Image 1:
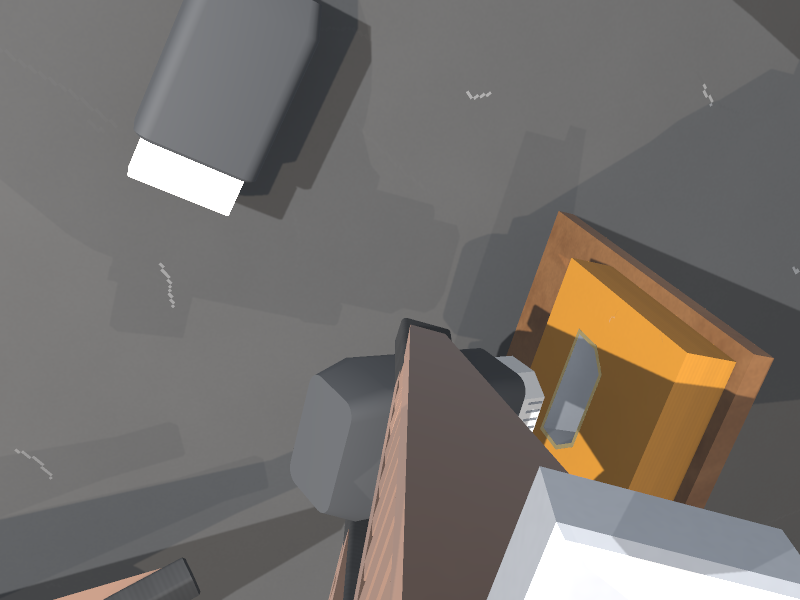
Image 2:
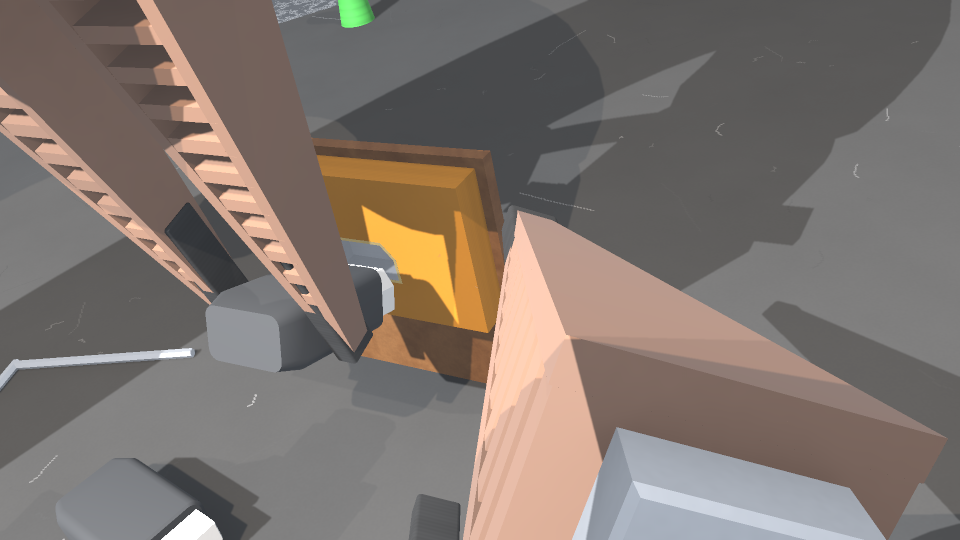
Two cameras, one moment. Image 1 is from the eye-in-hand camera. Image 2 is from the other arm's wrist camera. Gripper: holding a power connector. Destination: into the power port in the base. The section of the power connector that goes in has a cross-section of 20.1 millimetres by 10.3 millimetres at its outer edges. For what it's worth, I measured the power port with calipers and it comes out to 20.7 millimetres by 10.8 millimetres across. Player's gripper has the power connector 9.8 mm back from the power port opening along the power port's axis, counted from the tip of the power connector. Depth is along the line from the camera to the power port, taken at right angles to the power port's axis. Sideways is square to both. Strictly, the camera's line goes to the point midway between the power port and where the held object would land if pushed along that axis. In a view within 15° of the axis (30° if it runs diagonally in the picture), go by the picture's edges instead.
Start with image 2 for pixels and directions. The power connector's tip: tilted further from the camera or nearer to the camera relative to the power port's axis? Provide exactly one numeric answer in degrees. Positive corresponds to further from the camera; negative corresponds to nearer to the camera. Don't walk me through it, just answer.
+16

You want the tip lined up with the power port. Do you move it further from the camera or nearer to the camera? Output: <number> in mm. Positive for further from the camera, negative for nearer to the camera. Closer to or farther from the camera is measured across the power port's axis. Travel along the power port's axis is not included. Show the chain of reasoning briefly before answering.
Image 2: tip at (360, 284), power port at (362, 259)
Image 1: tip at (515, 415), power port at (572, 395)
Let g be the gap along the axis, d the offset away from image 2's camera, and s the offset to the right in image 2
s ≈ 4.3 mm
In image 2 it looks 4.9 mm out along the axis: 0.78 g + 0.62 d - 0.01 s = 4.9
In image 1 it looks 5.5 mm across the axis (down is positive): -0.95 d + 0.3 s = 5.5
Solving: g = 9.9 mm, d = -4.4 mm
Answer: +4.4

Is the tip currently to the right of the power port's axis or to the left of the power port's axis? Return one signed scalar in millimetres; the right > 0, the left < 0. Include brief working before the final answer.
Tip at (360, 284), power port at (362, 259)
Gap along the axis ≈ 9.8 mm
Pushed straight in, it lands at (381, 262)
Its miss has a component of 16.4 px to the right
Scale that way ≈ 3.8 px/mm
Offset = 16.4 / 3.8 = 4.3 mm
Answer: +4.3

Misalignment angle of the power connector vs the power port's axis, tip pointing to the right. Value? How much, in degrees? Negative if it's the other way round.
+14
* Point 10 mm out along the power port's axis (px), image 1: (526, 387)
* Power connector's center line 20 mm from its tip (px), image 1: (434, 427)
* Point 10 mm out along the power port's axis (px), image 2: (341, 280)
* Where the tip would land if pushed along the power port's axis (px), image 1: (561, 422)

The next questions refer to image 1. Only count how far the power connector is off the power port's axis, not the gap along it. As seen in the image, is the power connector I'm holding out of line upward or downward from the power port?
downward

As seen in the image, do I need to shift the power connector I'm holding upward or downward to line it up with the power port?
upward

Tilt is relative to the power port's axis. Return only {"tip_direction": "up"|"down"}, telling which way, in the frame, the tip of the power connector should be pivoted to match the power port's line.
{"tip_direction": "down"}

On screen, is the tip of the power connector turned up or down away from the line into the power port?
up
